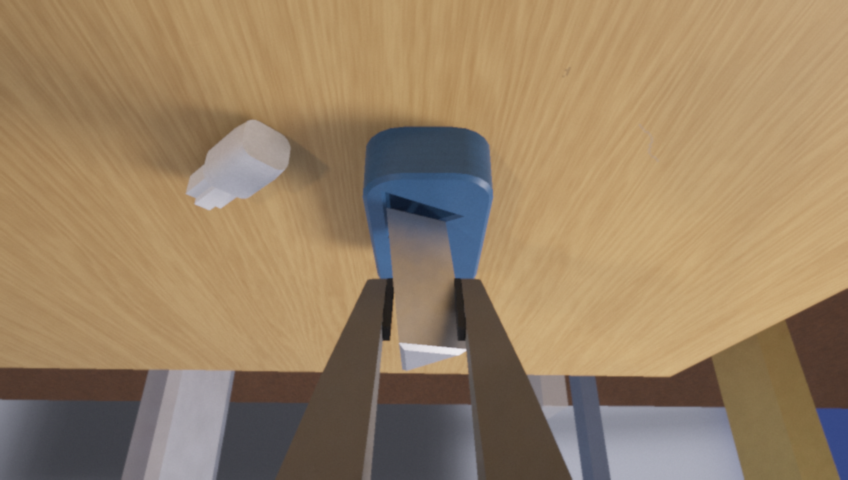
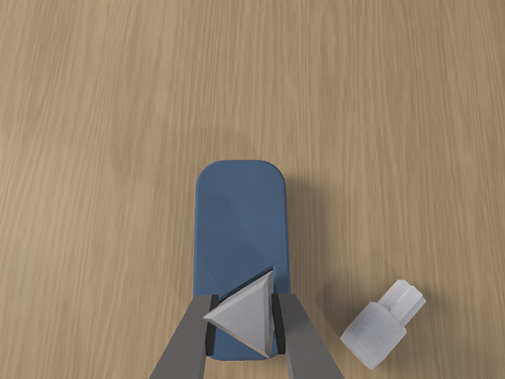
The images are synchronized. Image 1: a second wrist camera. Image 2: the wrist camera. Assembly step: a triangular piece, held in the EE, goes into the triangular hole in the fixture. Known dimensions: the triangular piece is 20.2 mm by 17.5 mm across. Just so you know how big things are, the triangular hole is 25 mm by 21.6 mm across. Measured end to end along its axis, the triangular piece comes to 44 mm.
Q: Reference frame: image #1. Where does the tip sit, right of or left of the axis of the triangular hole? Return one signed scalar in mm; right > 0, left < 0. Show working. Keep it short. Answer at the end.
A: Tip at (407, 222), triangular hole at (411, 216)
Gap along the axis ≈ 1.2 mm
Pushed straight in, it lands at (407, 219)
Its miss has a component of 3.6 px left
Scale that way ≈ 3.27 px/mm
Offset = 3.6 / 3.27 = 1.1 mm
=> -1.1

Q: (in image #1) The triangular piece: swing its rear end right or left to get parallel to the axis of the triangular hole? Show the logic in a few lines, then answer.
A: Tip at (407, 222)
30 mm back along its center line: (417, 311)
If it were straight, that would be at (405, 315)
The difference has a component of 12.0 px right
At about 3.61 px/mm, that's 12.0 / 3.61 = 3.3 mm
Its rear end leans asin(3.3 / 30) = 6° that way, so its tip points left
=> Left

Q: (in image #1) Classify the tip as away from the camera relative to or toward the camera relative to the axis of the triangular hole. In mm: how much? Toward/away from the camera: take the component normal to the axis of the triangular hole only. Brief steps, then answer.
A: Tip at (407, 222), triangular hole at (411, 216)
Gap along the axis ≈ 1.2 mm
Pushed straight in, it lands at (407, 219)
Its miss has a component of 2.6 px away from the camera
Scale that way ≈ 1.66 px/mm
Offset = 2.6 / 1.66 = 1.6 mm
=> Away, 1.6 mm

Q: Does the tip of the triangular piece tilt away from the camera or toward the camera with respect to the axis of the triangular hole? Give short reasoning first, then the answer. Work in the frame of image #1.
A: If it were straight, the triangular piece would be seen about 60° from end-on
It's seen about 56° from end-on
Its rear end leans 60 - 56 = 4° toward the camera, so its tip points away from the camera
=> Away
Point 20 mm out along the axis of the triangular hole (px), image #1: (410, 276)
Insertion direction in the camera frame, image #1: [0.00, -0.88, 0.47]
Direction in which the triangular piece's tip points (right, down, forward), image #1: [-0.11, -0.84, 0.53]
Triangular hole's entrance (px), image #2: (255, 301)
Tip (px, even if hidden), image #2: (258, 297)
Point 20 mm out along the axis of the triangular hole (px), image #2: (257, 305)
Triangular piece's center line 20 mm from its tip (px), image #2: (253, 305)
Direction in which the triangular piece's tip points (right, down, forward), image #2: [0.10, 0.18, 0.98]
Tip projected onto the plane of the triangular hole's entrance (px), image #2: (258, 297)
